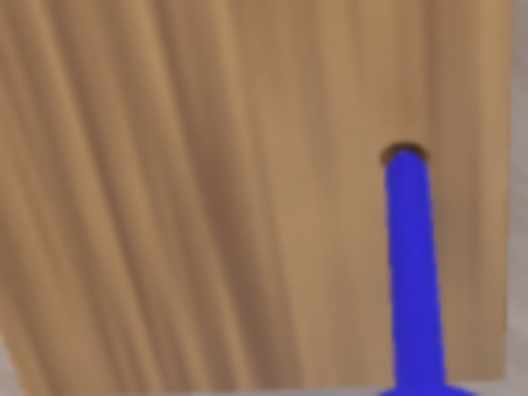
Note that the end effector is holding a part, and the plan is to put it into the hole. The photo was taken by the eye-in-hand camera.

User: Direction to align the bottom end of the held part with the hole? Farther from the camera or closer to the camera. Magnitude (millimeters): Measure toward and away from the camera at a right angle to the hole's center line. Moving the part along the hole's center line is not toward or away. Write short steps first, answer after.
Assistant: Tip at (405, 155), hole at (404, 162)
Gap along the axis ≈ 2.7 mm
Pushed straight in, it lands at (405, 142)
Its miss has a component of 20.4 px closer to the camera
Scale that way ≈ 5.84 px/mm
Offset = 20.4 / 5.84 = 3.5 mm
Final answer: 3.5 mm farther

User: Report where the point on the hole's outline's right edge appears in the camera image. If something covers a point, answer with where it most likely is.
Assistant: (428, 162)

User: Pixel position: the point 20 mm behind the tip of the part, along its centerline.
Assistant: (412, 267)

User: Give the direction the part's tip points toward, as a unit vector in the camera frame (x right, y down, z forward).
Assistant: [-0.04, -0.71, 0.70]

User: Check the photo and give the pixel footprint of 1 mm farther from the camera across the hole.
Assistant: 5.7
